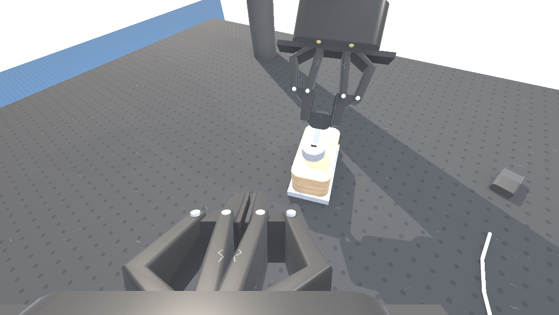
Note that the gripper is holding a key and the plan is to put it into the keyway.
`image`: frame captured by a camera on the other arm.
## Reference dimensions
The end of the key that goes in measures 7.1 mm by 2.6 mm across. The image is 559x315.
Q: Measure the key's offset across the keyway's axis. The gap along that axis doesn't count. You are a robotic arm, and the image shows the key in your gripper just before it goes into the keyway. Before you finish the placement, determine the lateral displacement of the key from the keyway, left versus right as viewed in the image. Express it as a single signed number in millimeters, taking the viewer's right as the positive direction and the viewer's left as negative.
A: +2.1 mm
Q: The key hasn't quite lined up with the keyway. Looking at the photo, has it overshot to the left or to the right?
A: It has overshot to the right.
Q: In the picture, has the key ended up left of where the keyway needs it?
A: No
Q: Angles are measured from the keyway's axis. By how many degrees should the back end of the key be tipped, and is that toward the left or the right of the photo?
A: 4°, toward the left.
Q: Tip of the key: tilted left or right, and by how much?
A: Left by 4°
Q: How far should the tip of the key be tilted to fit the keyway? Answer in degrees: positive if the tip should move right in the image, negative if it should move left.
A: +4°
